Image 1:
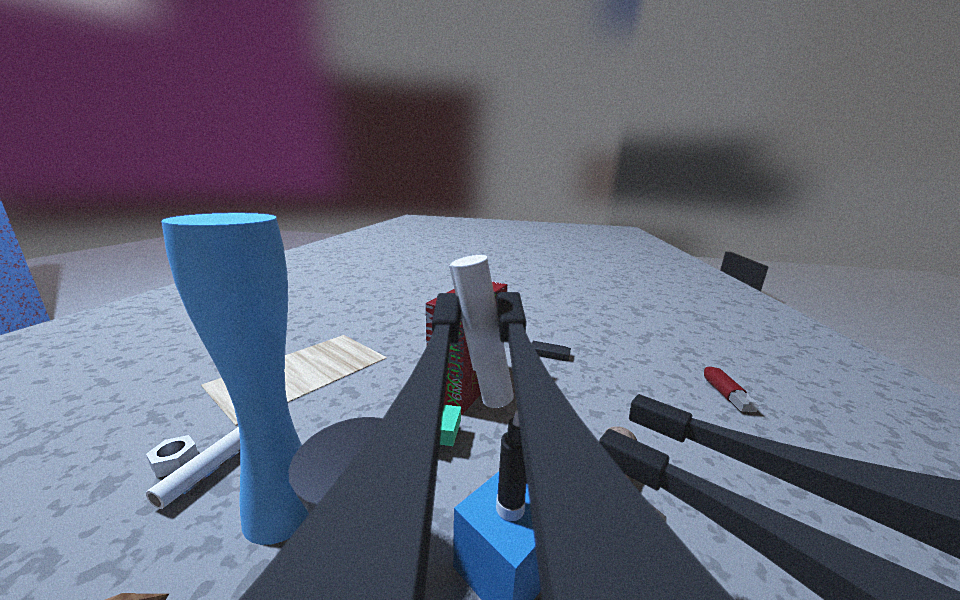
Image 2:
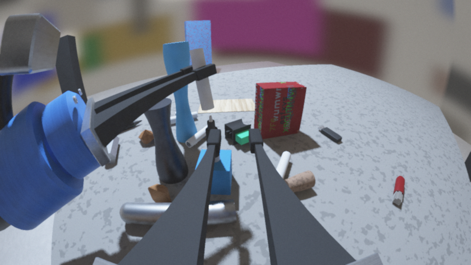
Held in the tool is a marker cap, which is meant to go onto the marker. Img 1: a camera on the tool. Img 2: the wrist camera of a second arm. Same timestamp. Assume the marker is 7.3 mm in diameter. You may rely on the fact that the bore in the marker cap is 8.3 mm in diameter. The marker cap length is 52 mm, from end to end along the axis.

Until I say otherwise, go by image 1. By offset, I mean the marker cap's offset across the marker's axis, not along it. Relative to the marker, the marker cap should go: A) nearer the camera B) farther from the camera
A

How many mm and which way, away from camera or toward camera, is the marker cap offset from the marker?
2 mm away from the camera.

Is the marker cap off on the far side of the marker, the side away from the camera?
Yes

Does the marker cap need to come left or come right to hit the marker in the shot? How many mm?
Right, 8 mm

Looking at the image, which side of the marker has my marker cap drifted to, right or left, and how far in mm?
Left, 8 mm

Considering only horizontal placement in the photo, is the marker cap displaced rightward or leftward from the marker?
It's displaced leftward.

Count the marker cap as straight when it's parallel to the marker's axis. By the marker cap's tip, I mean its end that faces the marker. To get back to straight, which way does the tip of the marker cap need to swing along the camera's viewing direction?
Toward the camera

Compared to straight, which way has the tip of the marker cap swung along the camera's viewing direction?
Away from the camera

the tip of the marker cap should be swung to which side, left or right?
left
